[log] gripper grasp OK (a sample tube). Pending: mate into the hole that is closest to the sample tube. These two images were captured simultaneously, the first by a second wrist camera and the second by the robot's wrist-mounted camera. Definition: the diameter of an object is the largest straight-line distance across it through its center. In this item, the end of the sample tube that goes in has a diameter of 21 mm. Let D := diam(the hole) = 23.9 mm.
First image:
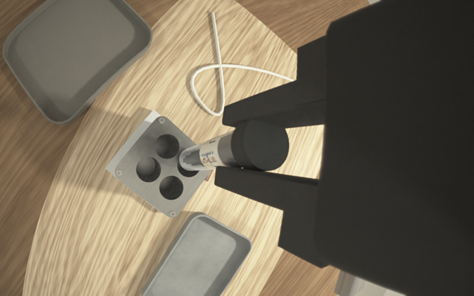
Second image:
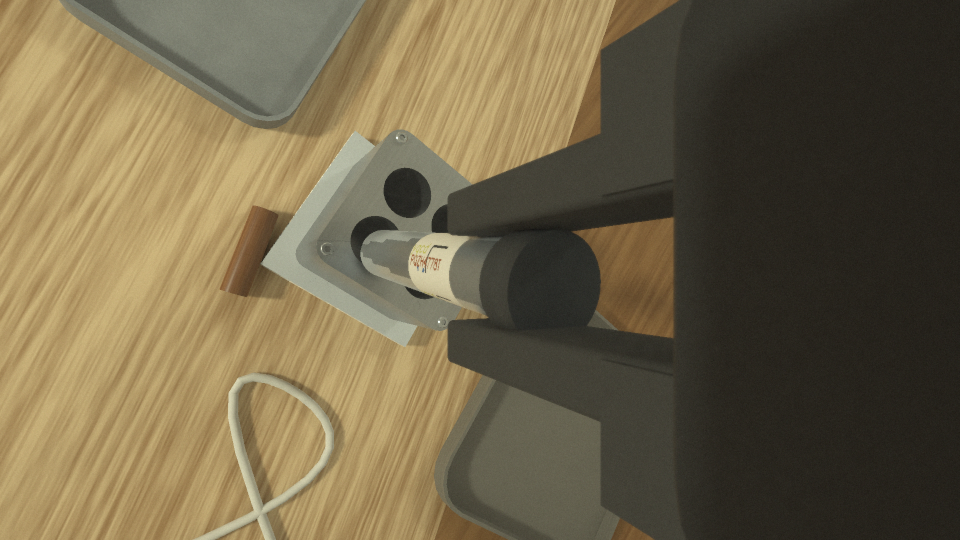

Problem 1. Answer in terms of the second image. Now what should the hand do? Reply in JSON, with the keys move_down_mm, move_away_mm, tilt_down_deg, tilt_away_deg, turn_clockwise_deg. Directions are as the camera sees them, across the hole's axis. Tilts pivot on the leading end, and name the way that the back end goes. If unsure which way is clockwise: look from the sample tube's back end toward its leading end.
{"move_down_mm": -5.6, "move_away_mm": -0.2, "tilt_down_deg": -6, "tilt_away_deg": 2, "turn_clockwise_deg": 0}
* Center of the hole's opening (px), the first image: (189, 165)
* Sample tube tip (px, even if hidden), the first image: (189, 159)
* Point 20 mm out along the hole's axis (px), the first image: (194, 166)
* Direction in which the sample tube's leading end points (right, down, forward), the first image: [-0.48, 0.11, 0.87]
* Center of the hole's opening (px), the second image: (376, 241)
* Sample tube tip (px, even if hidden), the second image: (383, 253)
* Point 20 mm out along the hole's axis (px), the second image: (390, 238)
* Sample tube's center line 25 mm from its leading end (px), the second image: (402, 257)
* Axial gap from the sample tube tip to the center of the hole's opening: 4.9 mm
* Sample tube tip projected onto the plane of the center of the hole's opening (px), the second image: (380, 253)
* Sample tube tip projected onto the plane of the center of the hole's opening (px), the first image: (188, 159)
